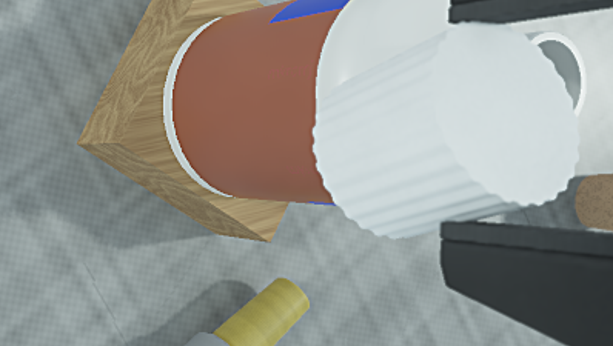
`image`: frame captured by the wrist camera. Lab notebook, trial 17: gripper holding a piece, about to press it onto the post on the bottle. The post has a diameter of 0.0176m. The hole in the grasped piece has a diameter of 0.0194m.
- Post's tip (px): [551, 83]
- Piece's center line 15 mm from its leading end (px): [468, 124]
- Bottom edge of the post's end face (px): [551, 136]
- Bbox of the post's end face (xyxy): [513, 30, 587, 135]
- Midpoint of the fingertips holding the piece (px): [460, 123]
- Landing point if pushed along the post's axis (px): [354, 156]
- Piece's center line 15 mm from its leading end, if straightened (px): [473, 157]
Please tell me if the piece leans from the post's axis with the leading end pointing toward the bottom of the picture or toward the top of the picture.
Down
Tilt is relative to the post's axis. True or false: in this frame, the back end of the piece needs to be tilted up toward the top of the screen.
False
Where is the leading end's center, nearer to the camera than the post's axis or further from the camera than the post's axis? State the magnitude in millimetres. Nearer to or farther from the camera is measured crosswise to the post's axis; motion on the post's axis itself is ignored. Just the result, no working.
42.0 mm nearer
